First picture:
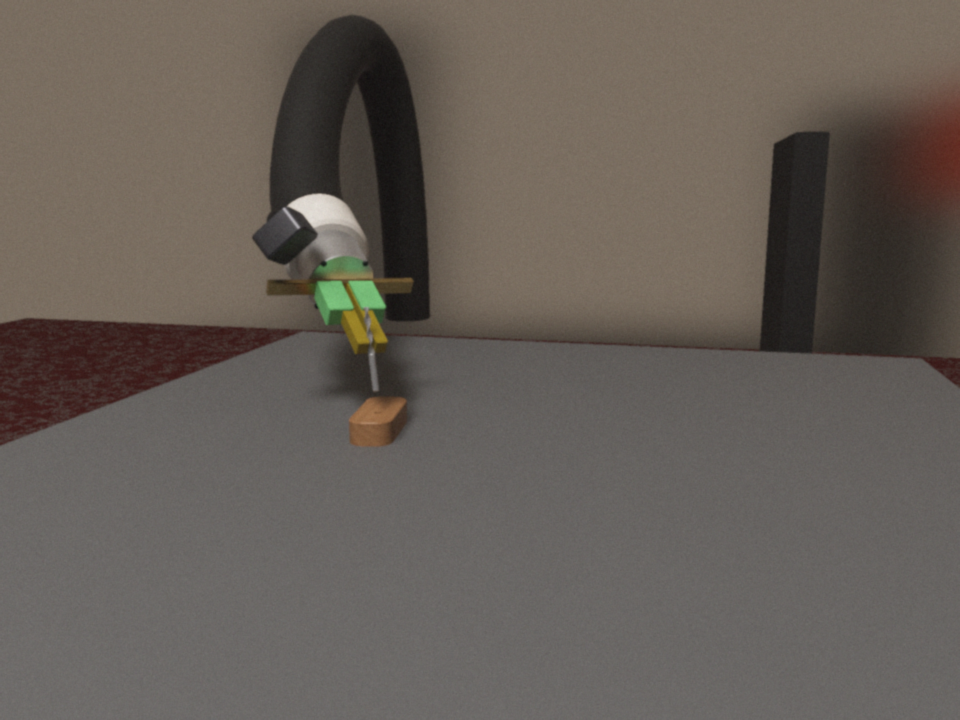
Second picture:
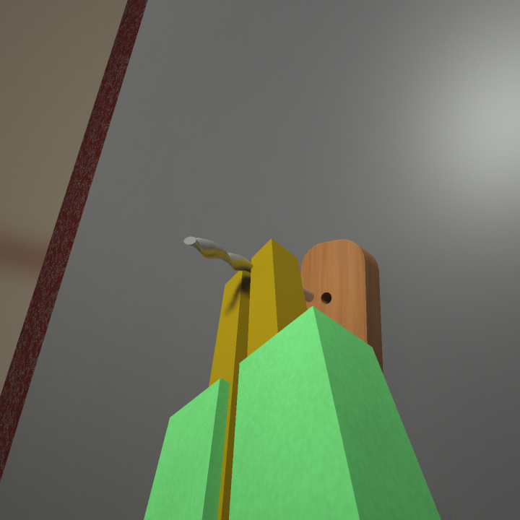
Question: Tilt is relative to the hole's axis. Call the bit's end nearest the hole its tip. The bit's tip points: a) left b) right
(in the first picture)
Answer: b
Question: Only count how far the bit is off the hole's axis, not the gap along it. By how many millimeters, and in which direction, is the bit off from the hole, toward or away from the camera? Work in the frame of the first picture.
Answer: 2.3 mm away from the camera
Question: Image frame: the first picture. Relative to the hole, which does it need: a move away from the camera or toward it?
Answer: toward
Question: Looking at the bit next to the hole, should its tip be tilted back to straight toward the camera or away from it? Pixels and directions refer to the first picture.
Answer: Its tip should be tilted back toward the camera.
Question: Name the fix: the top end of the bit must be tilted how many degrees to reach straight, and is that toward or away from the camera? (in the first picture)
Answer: 2 degrees away from the camera
